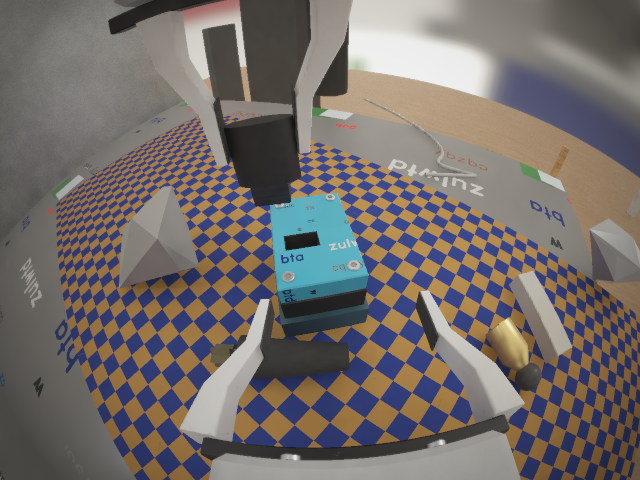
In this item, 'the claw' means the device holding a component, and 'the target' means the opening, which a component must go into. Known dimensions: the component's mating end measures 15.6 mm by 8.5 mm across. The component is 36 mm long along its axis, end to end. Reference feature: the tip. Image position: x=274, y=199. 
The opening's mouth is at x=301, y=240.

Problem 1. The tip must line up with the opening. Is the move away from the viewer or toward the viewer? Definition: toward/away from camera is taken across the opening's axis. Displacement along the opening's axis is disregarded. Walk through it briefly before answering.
Tip at x=274, y=199, opening at x=301, y=240
Gap along the axis ≈ 23.4 mm
Pushed straight in, it lands at x=280, y=236
Its miss has a component of 7.5 px away from the viewer
Scale that way ≈ 1.48 px/mm
Offset = 7.5 / 1.48 = 5.1 mm
=> toward
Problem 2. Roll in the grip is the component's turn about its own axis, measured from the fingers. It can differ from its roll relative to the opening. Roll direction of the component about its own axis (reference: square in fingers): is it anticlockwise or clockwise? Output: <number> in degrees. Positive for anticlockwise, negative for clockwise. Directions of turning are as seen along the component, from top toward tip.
-7
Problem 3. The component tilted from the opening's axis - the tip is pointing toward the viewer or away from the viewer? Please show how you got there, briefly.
Tip at x=274, y=199
30 mm back along its center line: x=259, y=135
If it were straight, that would be at x=263, y=136
The difference has a component of 2.3 px away from the viewer
At about 1.05 px/mm, that's 2.3 / 1.05 = 2.2 mm
Its top leans asin(2.2 / 30) = 4° that way, so its tip points toward the viewer
=> toward
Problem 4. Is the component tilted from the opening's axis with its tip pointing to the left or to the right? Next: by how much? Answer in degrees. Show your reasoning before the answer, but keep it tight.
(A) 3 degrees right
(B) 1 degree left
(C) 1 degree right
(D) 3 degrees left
Tip at x=274, y=199
30 mm back along its center line: x=259, y=135
If it were straight, that would be at x=263, y=136
The difference has a component of 3.8 px to the left
At about 2.67 px/mm, that's 3.8 / 2.67 = 1.4 mm
Its top leans asin(1.4 / 30) = 3° that way, so its tip points to the right
=> A
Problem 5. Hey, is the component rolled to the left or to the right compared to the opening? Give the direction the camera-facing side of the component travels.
left
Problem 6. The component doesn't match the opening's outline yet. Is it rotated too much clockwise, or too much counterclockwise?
It's rotated too much clockwise.
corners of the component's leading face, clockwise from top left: x=258, y=196, x=290, y=192, x=290, y=202, x=256, y=206
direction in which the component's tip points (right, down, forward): [0.07, 0.72, 0.69]
